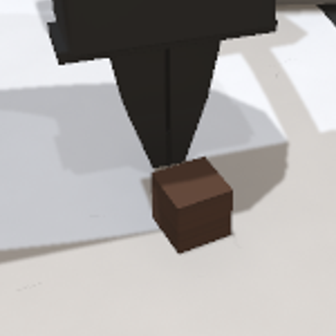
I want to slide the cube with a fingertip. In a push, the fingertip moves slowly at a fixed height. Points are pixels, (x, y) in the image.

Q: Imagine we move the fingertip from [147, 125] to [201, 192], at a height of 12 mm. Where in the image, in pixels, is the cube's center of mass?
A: [191, 204]

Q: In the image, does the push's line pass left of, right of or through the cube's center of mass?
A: Right of it

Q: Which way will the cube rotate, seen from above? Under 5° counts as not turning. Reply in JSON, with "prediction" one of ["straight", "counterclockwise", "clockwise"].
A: {"prediction": "clockwise"}
